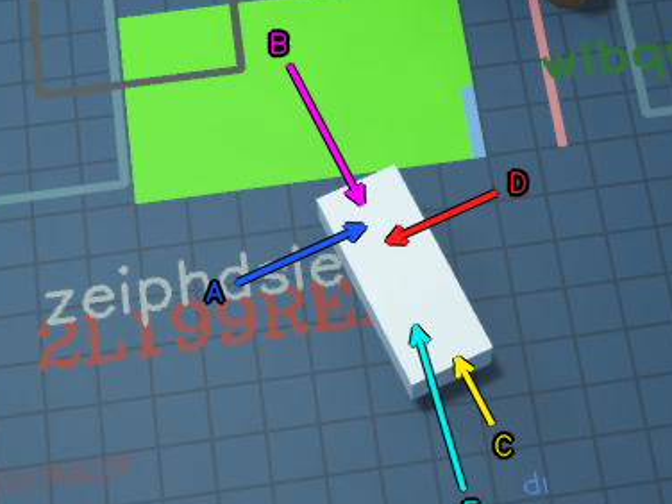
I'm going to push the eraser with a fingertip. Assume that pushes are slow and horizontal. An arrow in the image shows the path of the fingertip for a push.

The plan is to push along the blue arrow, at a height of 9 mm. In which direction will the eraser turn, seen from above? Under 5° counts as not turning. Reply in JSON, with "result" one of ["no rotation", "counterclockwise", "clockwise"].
{"result": "clockwise"}
